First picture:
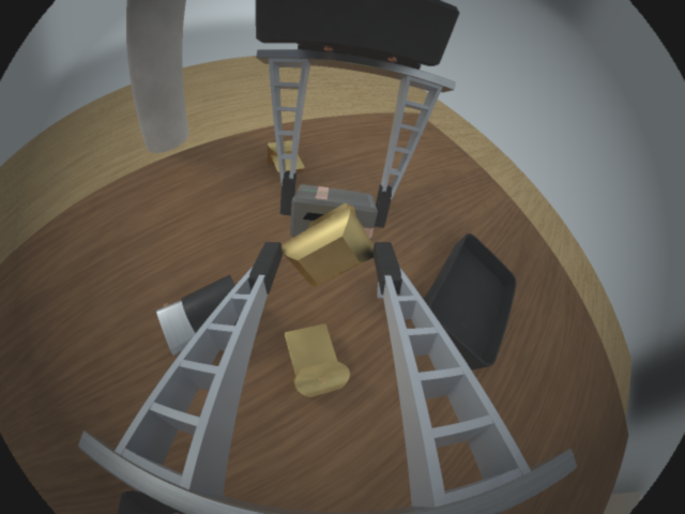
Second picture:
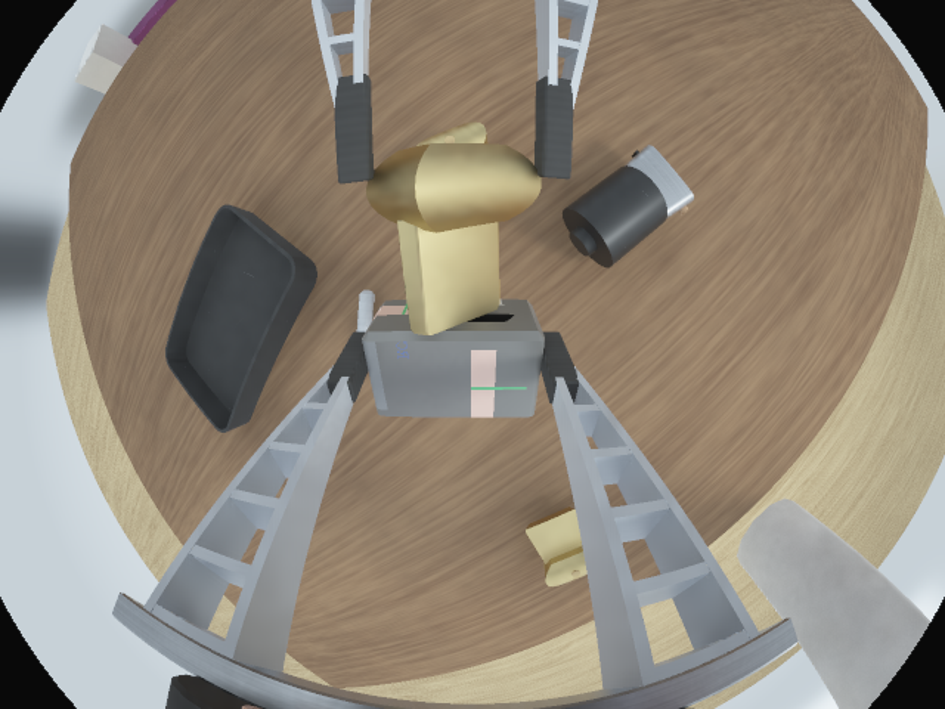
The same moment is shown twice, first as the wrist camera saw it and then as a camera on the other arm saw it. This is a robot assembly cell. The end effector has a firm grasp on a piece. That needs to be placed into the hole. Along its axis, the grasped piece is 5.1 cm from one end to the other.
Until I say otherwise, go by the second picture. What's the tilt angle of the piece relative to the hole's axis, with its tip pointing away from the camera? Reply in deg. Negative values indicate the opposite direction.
0
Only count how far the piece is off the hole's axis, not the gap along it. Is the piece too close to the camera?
Yes.
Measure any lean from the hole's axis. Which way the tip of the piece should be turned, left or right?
It should be turned to the left.
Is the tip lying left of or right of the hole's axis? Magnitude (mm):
0 mm
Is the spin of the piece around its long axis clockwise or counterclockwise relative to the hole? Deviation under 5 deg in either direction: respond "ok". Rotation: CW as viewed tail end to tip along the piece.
Counterclockwise
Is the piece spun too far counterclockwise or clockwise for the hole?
Counterclockwise
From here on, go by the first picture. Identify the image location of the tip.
[329, 216]
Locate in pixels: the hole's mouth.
[328, 218]
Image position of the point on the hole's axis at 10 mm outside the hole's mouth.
[328, 225]
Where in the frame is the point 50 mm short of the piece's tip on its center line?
[328, 261]
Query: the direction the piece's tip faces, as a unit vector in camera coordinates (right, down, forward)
[-0.04, -0.55, 0.84]
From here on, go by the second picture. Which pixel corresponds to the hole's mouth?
[462, 317]
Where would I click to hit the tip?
[461, 318]
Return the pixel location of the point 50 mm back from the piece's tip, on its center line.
[452, 148]
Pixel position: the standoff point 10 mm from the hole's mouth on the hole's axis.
[461, 287]
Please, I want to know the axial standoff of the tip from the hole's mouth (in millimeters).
1 mm
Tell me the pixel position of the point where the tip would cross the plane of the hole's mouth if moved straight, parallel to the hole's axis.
[461, 320]
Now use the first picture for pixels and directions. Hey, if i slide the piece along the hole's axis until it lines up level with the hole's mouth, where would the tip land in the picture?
[329, 215]
